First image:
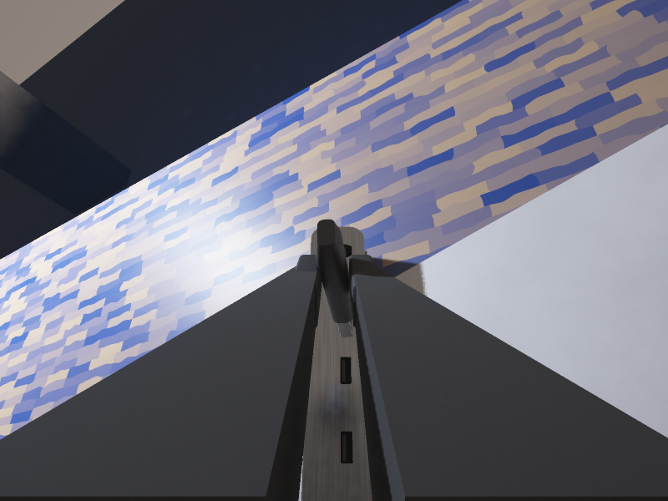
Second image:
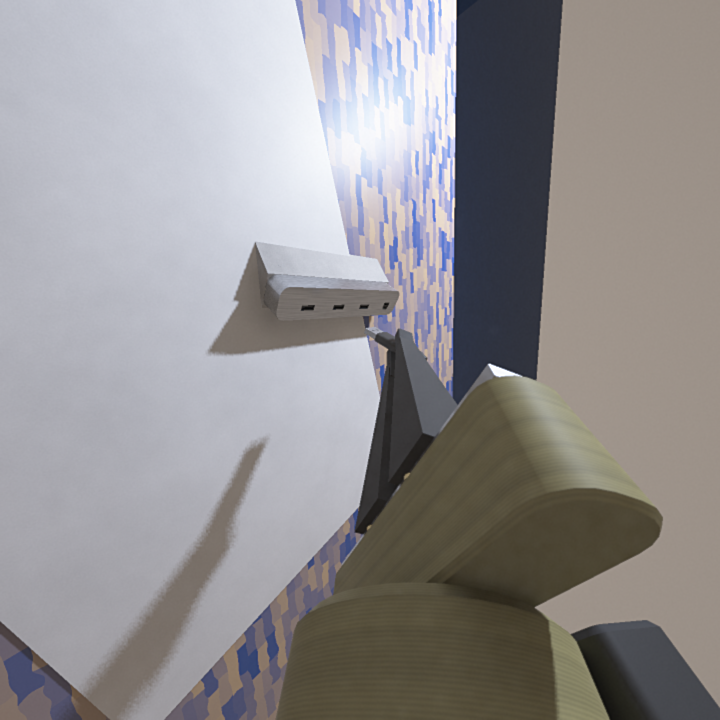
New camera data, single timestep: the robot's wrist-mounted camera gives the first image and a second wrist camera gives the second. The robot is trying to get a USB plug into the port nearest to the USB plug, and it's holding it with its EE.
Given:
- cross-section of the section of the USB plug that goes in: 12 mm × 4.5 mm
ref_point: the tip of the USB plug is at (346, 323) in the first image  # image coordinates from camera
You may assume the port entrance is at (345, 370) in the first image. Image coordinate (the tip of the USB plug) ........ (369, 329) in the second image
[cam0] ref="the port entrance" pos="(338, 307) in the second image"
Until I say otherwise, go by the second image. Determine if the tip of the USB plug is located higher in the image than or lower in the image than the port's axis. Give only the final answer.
higher
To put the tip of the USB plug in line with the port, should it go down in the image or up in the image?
down
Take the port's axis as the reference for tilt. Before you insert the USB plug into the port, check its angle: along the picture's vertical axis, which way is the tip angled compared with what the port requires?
Down
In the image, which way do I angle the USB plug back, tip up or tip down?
Tip up
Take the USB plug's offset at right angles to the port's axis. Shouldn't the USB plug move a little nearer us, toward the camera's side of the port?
Yes
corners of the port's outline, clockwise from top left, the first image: (340, 356), (350, 356), (351, 383), (340, 383)
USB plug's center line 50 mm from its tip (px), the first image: (327, 237)
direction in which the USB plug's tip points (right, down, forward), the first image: [0.13, 0.60, 0.79]
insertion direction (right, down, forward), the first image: [0.00, 0.58, 0.82]
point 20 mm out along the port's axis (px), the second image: (353, 319)
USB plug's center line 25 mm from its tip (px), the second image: (393, 343)
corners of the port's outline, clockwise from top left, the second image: (334, 304), (344, 304), (343, 309), (332, 309)
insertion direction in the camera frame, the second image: [-0.63, -0.59, 0.50]
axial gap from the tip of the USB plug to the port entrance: 37.0 mm
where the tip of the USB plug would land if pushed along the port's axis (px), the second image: (341, 306)
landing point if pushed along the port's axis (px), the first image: (344, 362)
